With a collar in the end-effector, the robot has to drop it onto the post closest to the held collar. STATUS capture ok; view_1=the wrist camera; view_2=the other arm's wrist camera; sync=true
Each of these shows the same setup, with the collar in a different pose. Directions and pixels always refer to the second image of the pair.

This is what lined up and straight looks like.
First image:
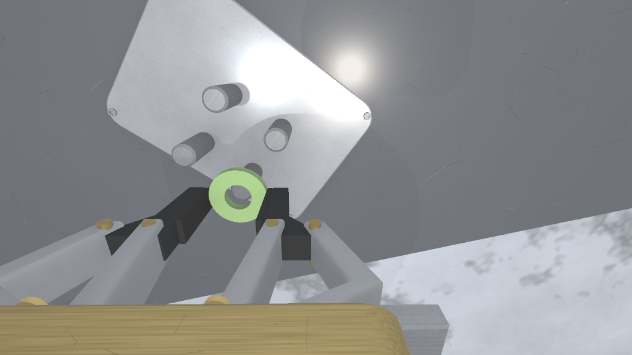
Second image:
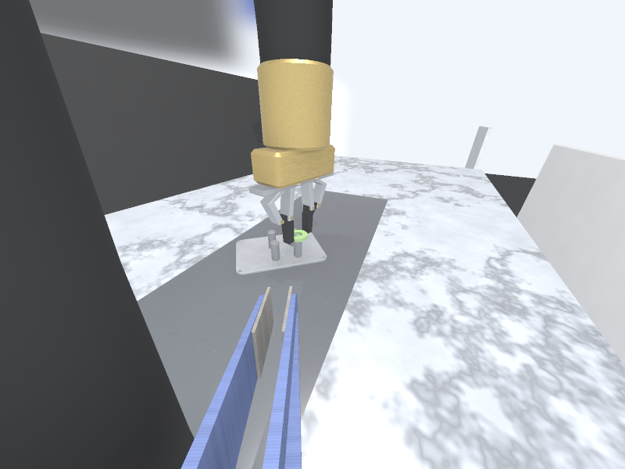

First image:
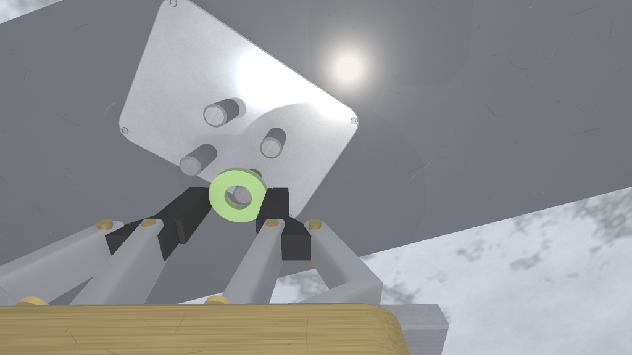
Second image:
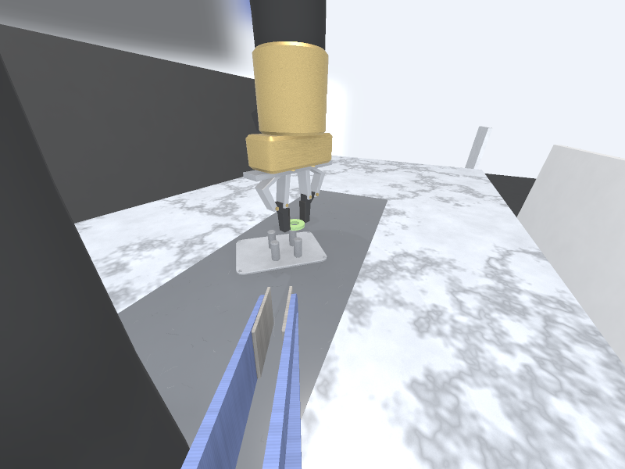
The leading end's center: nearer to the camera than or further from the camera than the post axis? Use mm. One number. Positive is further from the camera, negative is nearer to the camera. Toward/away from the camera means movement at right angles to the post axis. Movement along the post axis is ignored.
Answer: 8.3
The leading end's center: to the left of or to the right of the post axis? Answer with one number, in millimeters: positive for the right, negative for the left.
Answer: -3.9
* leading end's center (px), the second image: (294, 226)

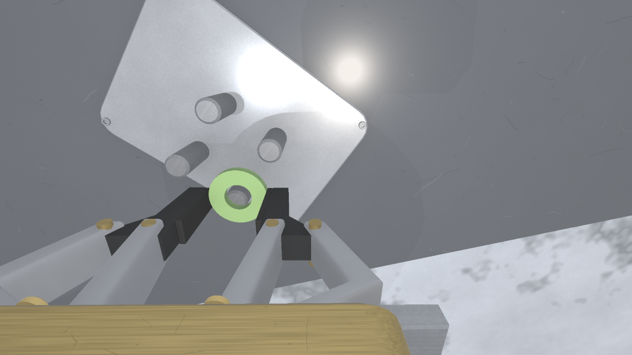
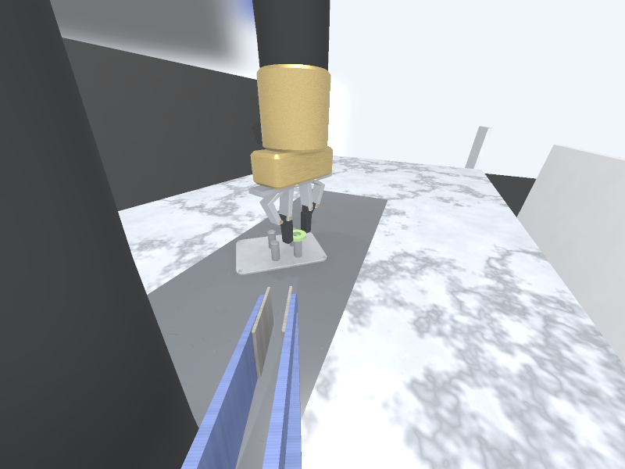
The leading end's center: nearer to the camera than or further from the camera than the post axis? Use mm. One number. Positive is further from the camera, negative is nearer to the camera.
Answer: 5.2
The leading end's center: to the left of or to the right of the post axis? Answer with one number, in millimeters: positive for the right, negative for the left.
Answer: -1.5
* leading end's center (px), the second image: (296, 236)

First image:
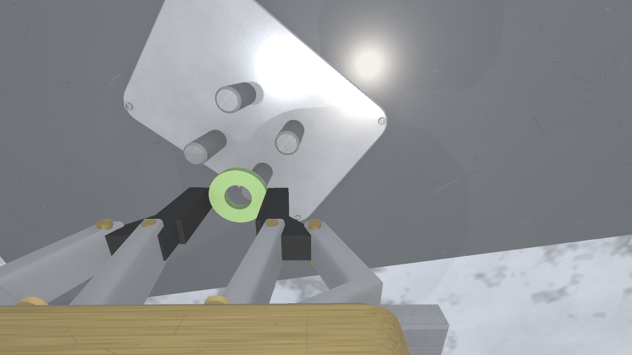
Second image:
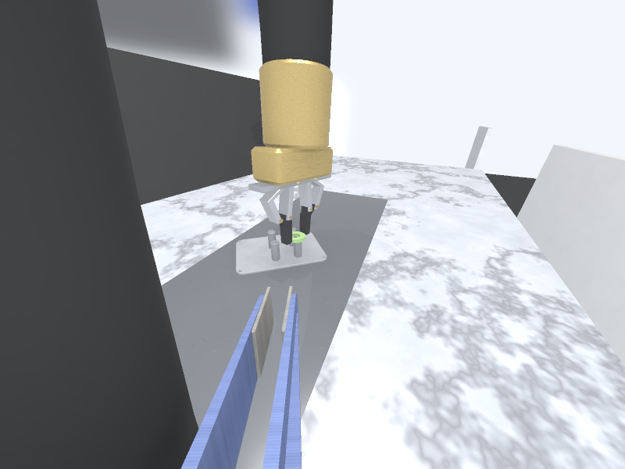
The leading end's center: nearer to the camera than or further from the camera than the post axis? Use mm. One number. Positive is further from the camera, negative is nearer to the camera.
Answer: -3.2
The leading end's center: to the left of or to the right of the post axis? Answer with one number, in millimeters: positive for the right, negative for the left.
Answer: -3.1
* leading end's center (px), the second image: (295, 238)
